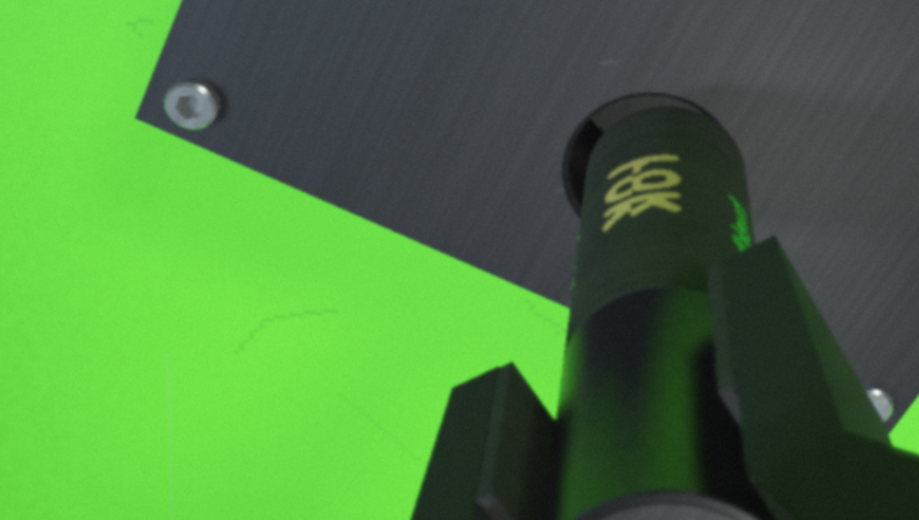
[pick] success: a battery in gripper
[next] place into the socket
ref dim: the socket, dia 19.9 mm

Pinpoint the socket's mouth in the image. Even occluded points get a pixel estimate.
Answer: [649, 173]
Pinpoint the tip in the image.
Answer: [666, 177]
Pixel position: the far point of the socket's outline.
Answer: [652, 243]
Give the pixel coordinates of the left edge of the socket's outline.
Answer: [568, 175]
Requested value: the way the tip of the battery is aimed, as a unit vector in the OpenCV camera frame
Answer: [0.00, -0.42, 0.91]
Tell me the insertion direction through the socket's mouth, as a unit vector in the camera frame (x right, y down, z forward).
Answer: [-0.02, -0.43, 0.90]
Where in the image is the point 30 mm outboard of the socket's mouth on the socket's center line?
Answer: [652, 309]
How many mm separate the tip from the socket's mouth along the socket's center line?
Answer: 8.5 mm
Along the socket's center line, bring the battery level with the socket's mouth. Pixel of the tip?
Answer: [665, 145]
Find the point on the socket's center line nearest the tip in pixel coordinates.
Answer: [650, 206]
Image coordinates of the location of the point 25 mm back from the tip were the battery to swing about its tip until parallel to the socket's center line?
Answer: [671, 296]
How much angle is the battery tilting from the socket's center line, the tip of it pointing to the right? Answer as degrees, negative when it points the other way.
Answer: +1
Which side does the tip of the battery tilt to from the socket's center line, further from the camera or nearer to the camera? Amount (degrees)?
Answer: 1 deg further
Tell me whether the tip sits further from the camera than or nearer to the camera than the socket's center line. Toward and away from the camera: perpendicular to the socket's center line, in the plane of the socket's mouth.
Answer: nearer
